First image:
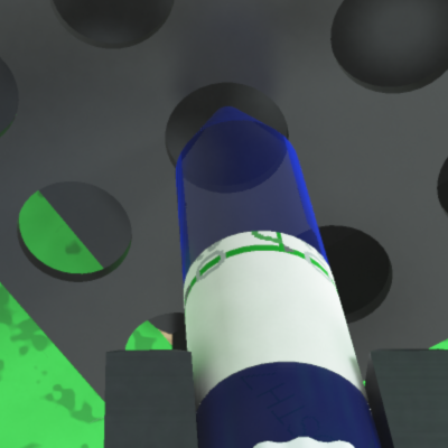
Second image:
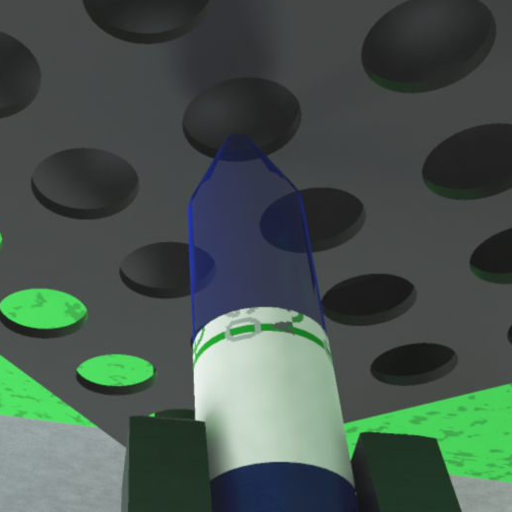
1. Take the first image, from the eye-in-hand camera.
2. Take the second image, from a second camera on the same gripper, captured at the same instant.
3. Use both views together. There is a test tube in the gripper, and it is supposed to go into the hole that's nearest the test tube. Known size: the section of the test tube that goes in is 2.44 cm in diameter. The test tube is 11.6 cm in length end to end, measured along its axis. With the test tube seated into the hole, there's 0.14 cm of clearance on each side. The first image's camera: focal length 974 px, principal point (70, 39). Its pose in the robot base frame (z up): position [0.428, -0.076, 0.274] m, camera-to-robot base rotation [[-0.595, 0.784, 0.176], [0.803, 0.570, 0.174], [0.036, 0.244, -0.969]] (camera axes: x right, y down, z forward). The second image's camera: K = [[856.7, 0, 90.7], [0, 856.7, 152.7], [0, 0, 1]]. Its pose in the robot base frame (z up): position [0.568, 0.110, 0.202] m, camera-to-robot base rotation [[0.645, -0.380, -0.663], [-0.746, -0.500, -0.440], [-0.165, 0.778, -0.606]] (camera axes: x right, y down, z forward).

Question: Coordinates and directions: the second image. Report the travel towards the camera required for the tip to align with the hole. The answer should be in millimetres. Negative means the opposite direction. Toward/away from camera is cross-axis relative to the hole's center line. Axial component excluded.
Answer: +5
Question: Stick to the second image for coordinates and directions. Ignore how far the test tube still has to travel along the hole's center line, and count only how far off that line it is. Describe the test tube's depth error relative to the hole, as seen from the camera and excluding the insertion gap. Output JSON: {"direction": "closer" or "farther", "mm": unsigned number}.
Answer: {"direction": "farther", "mm": 5}
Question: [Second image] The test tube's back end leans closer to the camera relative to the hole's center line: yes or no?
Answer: yes
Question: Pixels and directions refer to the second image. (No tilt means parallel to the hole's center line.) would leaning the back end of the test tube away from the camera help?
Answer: yes
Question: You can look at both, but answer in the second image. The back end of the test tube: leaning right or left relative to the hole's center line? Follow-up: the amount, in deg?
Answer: left, 1°
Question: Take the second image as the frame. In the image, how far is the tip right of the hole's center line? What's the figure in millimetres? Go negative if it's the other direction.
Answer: -2
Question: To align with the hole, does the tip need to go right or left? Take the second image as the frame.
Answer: right
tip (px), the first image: (227, 118)
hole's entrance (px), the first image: (226, 138)
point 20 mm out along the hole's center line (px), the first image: (230, 182)
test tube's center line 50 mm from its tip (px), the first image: (253, 263)
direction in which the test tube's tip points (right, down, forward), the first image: [0.06, -0.42, 0.90]
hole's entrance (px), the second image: (241, 121)
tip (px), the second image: (237, 143)
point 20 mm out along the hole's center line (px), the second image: (251, 187)
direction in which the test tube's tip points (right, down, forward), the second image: [0.06, -0.66, 0.75]
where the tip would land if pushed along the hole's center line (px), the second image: (236, 138)
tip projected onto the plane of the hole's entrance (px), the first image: (227, 115)
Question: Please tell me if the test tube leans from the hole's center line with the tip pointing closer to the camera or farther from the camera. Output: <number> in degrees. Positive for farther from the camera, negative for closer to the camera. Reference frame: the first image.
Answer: -5
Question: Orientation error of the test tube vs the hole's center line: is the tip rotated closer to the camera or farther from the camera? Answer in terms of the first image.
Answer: closer
